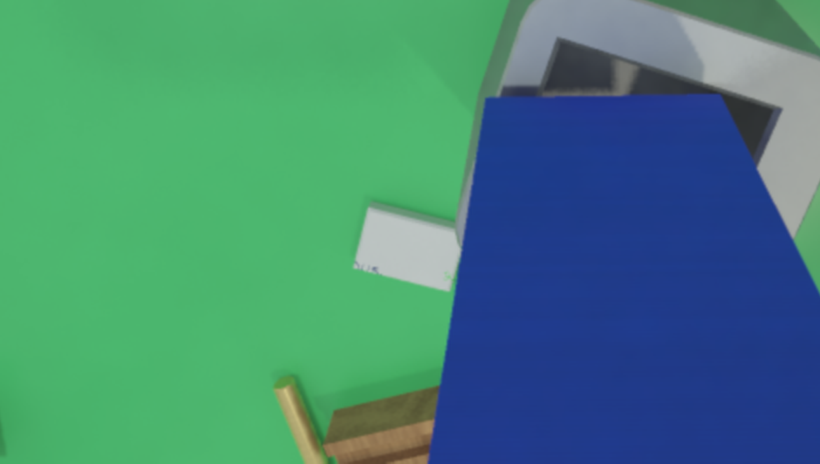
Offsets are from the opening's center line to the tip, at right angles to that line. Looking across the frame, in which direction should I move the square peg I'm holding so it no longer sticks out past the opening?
To the right.
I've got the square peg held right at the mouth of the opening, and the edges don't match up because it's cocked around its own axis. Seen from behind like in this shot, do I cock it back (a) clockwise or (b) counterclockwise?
a
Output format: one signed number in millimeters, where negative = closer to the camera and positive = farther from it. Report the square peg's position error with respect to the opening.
0.8
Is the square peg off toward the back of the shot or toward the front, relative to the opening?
Toward the back
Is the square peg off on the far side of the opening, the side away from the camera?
Yes
